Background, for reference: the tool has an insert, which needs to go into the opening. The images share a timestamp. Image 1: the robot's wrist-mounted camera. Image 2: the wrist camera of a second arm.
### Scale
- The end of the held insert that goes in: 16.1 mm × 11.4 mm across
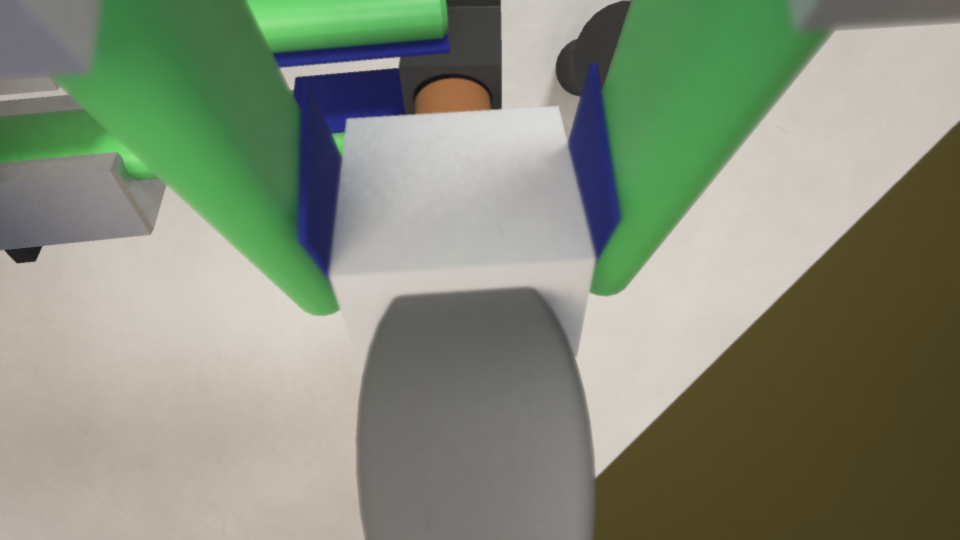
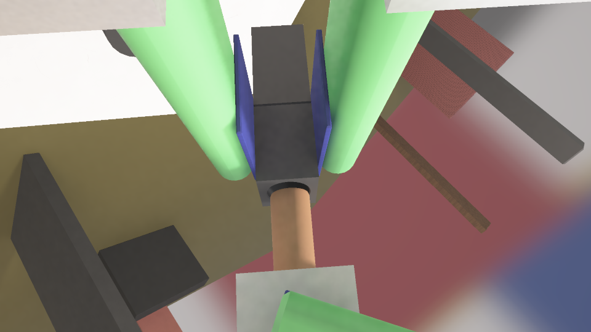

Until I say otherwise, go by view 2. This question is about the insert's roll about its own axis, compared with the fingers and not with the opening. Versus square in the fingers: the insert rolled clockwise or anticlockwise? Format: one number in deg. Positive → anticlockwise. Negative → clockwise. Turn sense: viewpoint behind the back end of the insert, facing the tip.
0
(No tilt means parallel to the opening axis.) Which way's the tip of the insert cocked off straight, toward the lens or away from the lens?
Toward
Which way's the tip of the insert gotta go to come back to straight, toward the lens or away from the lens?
Away
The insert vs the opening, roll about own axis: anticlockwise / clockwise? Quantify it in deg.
0°
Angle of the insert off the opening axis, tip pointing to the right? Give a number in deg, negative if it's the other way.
0
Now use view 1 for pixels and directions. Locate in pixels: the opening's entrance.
(452, 99)
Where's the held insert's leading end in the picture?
(452, 100)
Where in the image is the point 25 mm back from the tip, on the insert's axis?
(457, 179)
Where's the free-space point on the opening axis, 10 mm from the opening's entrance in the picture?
(450, 128)
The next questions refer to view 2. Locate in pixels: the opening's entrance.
(288, 193)
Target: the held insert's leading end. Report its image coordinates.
(289, 195)
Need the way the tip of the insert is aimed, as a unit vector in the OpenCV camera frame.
[-0.07, -0.94, 0.33]
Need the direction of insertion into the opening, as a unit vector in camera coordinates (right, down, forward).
[-0.07, -0.91, 0.41]
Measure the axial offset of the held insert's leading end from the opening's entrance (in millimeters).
0.7 mm
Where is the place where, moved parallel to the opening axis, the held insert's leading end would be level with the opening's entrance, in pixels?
(289, 192)
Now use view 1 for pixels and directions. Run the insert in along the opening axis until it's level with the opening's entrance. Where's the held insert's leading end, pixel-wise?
(452, 98)
